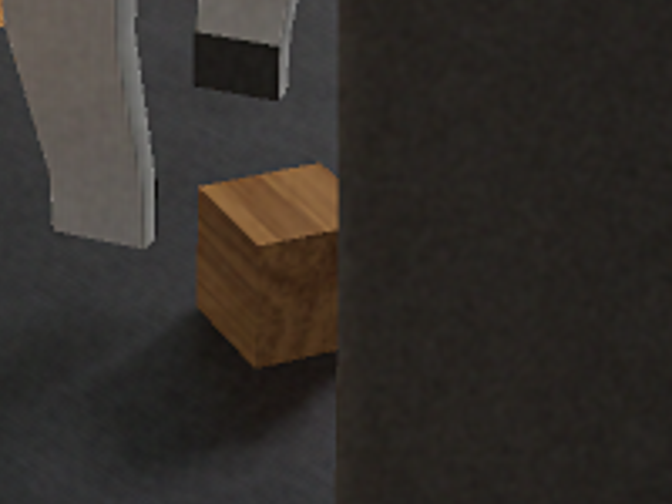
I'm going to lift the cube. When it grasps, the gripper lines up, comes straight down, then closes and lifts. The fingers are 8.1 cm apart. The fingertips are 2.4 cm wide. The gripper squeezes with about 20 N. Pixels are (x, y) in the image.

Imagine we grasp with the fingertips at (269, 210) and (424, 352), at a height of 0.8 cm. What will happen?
It's held firmly, and lifts cleanly.
